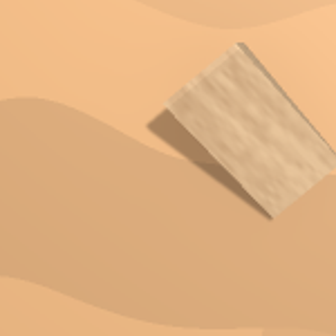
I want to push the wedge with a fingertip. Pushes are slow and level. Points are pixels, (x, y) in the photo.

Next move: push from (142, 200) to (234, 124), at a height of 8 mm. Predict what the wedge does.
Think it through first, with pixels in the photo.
In the photo, it goes mostly right.
The center of mass is at (244, 117).
The push's line passes through the center of mass.
Pushing right, through the center of mass, slides it with almost no turn.
Answer: It slides along with almost no turn.
